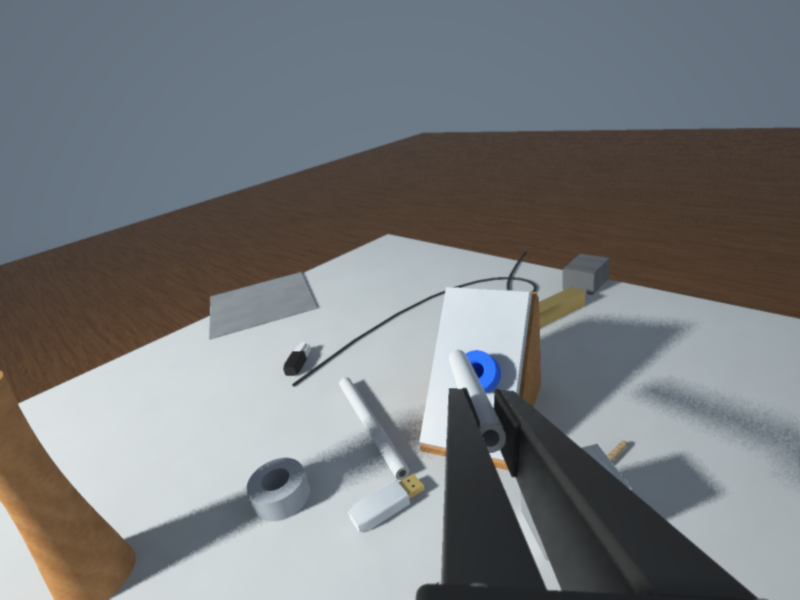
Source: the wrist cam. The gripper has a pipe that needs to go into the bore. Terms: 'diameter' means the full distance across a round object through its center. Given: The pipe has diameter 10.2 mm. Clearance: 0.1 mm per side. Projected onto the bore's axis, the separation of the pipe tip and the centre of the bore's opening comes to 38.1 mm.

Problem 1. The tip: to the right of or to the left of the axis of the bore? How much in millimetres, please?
0.0 mm
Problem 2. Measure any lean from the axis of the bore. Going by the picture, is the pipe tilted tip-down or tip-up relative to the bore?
tip-up
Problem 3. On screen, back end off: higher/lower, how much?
Lower, 24°
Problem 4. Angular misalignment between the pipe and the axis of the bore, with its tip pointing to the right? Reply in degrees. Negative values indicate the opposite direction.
-20
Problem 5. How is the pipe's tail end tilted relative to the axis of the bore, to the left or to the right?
right
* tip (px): (458, 358)
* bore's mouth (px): (475, 370)
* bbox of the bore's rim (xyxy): [467, 362, 483, 378]
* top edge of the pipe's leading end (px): (457, 349)
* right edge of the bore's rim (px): (483, 369)
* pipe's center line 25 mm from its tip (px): (462, 369)
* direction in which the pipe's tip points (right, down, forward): [0.03, -0.11, 0.99]
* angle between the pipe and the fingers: 0 deg
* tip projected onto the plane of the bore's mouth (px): (475, 370)
